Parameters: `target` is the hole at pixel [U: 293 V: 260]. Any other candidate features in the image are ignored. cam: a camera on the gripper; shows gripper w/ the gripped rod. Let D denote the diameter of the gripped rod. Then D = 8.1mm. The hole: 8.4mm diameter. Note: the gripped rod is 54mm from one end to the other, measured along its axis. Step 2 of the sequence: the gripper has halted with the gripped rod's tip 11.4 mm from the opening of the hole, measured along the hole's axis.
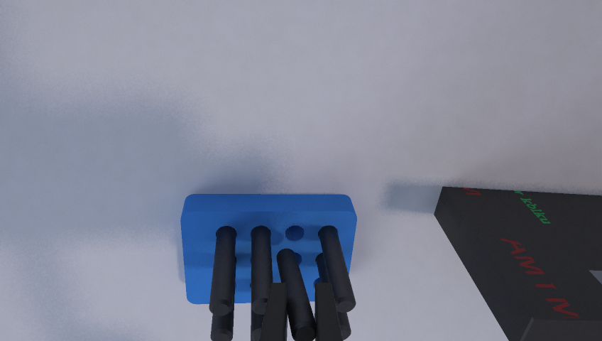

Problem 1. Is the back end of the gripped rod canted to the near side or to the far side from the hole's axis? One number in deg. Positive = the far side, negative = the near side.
-14
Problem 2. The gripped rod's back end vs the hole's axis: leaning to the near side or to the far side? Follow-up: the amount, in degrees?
near side, 14°
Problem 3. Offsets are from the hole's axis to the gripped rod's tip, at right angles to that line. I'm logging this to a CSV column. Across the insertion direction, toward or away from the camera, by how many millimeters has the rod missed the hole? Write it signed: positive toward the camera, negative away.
12.4
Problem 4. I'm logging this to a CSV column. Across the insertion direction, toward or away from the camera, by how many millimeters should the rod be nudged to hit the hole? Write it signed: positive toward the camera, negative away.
-12.4
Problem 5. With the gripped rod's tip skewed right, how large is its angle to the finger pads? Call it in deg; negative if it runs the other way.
-8
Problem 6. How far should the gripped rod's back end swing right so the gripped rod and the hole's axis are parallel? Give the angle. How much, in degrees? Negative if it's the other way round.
-4
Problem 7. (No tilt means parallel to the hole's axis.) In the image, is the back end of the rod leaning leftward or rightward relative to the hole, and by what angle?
Rightward, 4°
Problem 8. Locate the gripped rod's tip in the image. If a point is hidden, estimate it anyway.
(285, 256)
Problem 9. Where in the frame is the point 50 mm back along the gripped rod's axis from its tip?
(303, 326)
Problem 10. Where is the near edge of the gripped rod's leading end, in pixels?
(285, 249)
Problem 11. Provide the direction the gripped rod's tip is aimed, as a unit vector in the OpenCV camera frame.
[-0.14, -0.26, 0.95]
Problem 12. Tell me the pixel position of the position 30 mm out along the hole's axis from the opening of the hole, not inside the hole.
(298, 310)
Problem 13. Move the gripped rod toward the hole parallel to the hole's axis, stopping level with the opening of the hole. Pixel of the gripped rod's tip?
(284, 239)
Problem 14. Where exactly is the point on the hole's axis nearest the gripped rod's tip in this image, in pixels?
(295, 277)
